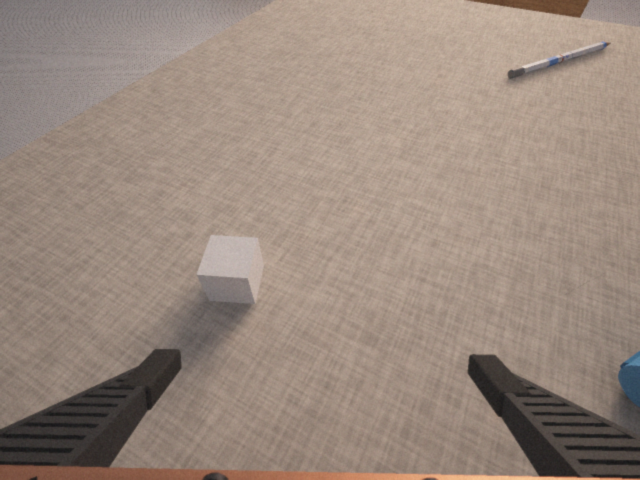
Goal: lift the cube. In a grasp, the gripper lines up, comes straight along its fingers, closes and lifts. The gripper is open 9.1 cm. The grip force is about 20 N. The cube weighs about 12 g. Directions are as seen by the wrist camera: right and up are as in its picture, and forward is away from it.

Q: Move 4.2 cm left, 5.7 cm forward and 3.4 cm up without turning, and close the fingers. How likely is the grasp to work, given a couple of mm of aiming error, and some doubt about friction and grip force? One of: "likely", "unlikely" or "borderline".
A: borderline
